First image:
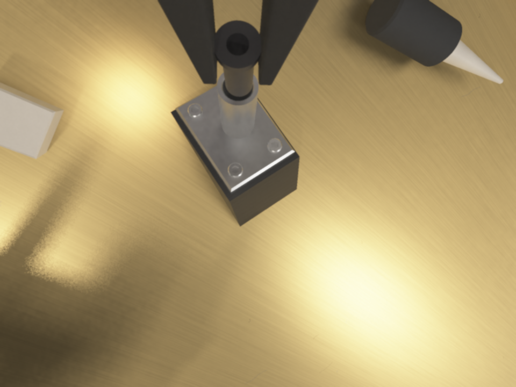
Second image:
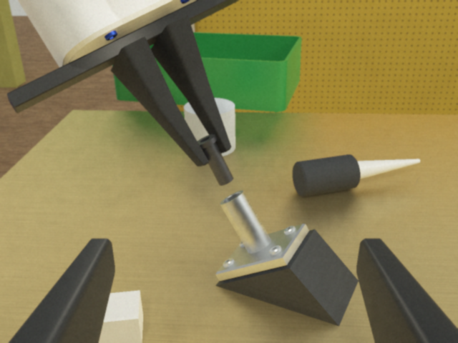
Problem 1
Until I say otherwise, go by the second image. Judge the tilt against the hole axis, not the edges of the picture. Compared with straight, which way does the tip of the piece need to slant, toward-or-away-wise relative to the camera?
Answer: Toward the camera
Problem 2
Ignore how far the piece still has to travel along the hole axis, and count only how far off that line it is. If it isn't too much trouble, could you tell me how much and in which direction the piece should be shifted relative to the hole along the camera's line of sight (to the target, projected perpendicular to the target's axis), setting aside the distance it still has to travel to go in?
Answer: 3.5 mm away from the camera
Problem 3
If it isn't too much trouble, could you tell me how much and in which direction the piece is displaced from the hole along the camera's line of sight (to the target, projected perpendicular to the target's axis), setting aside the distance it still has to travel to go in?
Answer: 3.5 mm toward the camera
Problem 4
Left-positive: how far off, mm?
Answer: -1.5 mm
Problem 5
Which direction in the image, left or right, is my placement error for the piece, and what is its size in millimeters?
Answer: Right, 1.5 mm
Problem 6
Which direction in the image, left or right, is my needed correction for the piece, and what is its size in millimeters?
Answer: Left, 1.5 mm
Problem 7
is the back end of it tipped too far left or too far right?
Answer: right
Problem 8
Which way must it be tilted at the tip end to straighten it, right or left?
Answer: right
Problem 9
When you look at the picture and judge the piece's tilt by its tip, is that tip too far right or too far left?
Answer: The tip is too far left.
